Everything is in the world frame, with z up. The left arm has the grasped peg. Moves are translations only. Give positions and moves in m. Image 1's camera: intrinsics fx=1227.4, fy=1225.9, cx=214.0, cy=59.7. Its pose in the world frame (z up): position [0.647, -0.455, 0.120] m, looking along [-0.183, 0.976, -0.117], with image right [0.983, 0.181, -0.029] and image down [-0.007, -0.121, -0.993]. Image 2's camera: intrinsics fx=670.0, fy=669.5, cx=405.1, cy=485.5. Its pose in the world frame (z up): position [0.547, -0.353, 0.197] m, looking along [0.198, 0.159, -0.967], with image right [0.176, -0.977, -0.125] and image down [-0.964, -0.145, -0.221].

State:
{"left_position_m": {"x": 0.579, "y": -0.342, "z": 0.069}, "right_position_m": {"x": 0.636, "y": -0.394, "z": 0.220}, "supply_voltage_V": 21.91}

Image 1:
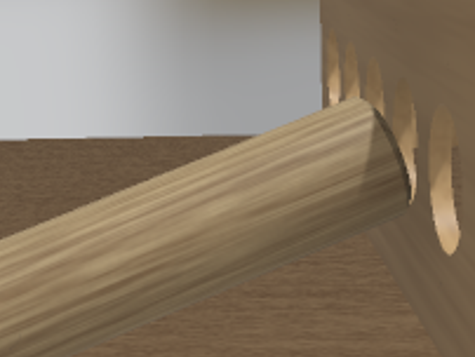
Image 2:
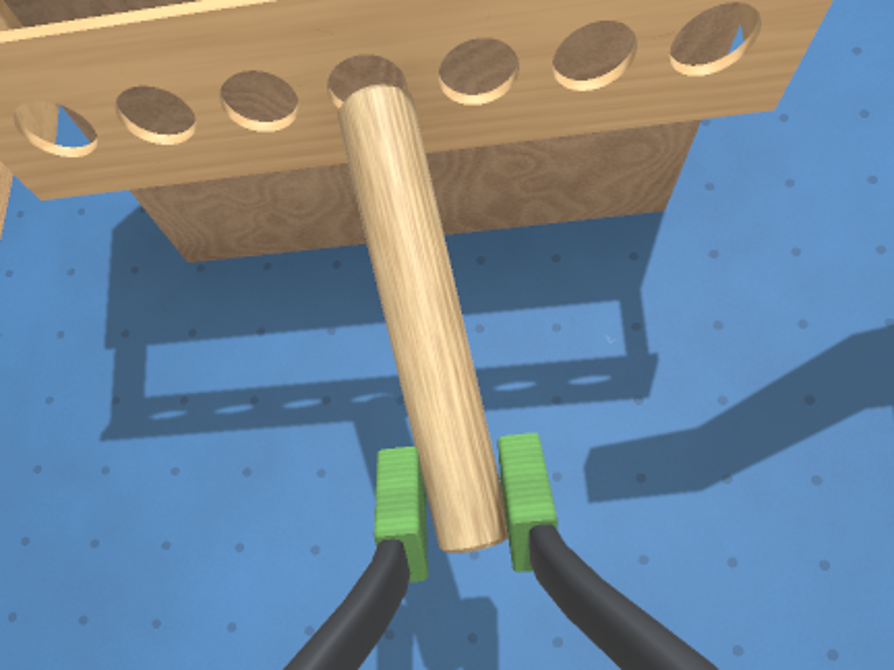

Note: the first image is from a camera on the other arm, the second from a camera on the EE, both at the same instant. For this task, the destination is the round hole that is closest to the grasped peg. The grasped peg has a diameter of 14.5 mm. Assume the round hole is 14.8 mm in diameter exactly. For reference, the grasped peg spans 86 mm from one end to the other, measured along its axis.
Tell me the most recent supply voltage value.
21.91 V
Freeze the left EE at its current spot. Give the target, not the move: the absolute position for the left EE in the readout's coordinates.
{"x": 0.579, "y": -0.342, "z": 0.069}
